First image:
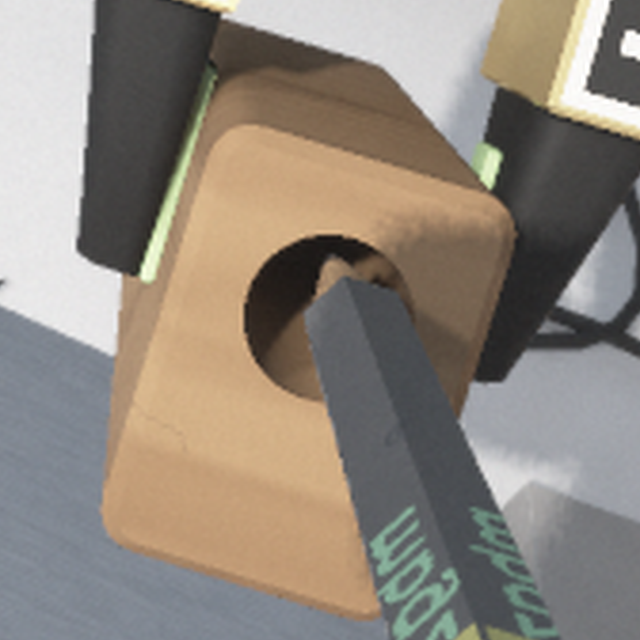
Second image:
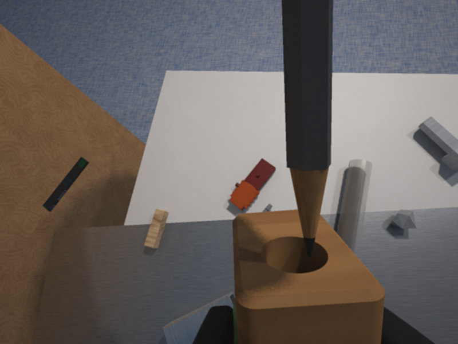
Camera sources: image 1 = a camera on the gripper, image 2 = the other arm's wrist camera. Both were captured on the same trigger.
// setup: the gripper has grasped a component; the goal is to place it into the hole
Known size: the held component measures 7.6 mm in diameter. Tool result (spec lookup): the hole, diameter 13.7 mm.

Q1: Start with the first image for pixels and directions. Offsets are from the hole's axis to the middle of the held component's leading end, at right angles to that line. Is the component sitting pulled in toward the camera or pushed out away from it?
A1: Pulled in toward the camera, 5.3 mm.
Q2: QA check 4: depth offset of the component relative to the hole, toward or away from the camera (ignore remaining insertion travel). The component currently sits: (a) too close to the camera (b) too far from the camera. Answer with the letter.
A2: a
